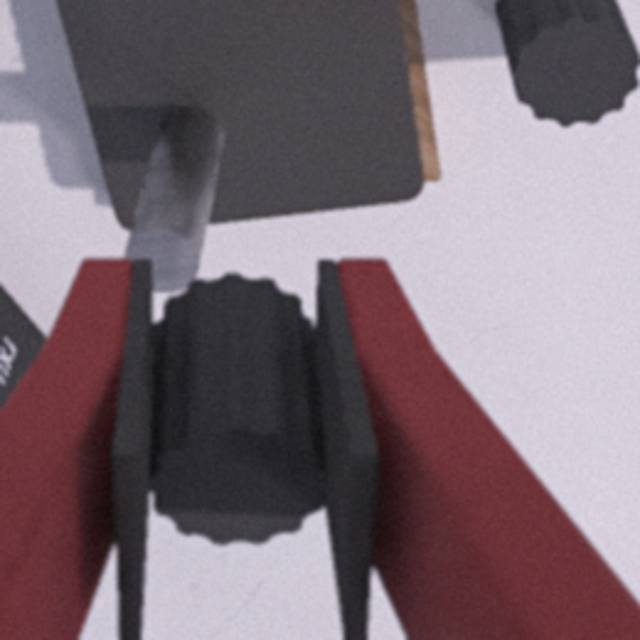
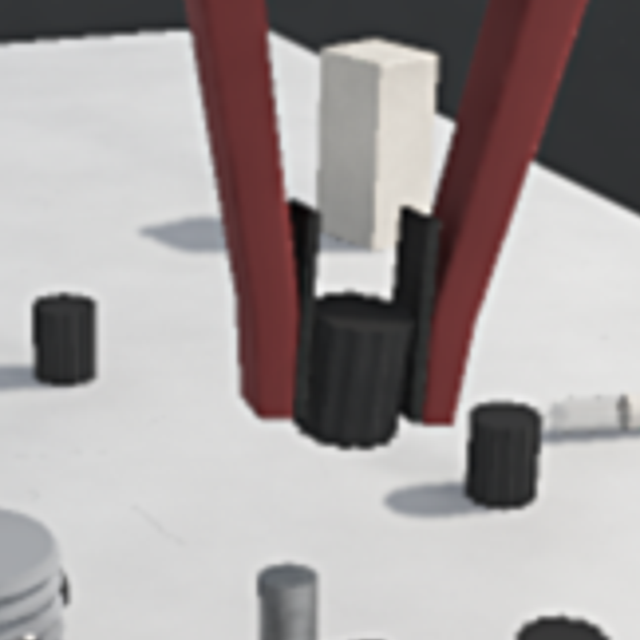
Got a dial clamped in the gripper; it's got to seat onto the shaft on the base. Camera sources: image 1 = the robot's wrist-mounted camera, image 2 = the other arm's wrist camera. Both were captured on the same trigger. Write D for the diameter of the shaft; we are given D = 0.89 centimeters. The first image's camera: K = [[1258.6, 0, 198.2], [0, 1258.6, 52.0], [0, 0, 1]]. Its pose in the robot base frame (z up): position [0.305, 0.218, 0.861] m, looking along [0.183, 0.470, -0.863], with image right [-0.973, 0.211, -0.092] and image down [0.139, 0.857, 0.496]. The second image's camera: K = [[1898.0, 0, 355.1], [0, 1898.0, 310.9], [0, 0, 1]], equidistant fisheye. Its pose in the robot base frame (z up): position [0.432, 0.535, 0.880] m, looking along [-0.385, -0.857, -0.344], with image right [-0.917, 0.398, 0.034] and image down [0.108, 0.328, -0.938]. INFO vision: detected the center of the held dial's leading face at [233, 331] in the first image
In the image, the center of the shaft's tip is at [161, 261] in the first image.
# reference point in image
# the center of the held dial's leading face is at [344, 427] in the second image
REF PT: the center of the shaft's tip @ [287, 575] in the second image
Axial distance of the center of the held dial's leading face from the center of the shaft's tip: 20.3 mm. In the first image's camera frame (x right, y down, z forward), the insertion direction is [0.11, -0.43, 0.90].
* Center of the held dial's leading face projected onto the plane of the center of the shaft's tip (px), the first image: [248, 218]

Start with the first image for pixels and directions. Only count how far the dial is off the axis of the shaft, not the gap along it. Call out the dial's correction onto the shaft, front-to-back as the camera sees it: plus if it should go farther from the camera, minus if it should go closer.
+8.0 mm

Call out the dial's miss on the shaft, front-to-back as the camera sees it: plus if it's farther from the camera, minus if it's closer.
-8.0 mm
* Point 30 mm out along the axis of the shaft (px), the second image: [285, 382]

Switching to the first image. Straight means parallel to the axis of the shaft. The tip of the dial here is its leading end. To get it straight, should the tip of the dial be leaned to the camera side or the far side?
Lean it 6° to the far side.

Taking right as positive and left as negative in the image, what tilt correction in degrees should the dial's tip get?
7°

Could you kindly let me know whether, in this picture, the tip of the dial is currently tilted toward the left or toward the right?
The tip is tilted toward the left.
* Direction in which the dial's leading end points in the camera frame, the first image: [0.00, -0.54, 0.84]
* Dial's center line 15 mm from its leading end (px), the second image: [358, 334]
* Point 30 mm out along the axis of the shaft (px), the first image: [118, 445]
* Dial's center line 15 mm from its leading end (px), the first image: [237, 455]
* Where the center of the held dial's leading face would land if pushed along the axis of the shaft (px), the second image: [344, 553]
